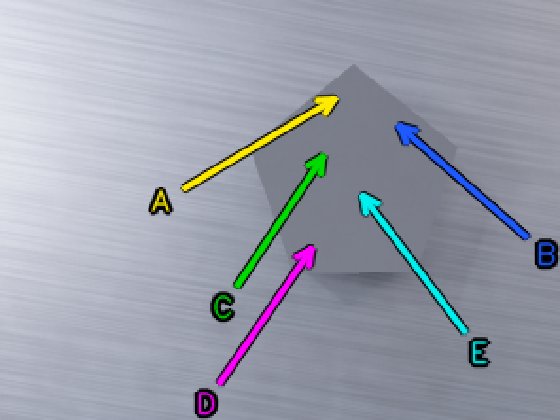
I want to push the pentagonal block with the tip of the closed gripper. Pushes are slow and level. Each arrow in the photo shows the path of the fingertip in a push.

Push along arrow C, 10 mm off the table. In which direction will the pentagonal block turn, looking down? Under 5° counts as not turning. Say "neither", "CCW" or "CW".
CW
